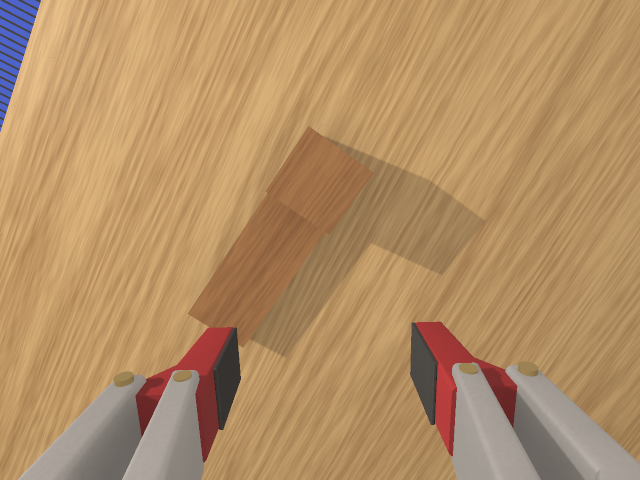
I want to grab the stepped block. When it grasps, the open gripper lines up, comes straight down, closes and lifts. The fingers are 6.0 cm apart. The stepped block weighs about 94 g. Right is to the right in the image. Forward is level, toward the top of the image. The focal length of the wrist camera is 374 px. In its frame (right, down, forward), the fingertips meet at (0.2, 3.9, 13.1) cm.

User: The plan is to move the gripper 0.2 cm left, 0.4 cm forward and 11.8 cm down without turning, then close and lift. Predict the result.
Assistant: The fingers miss it, and close on air.
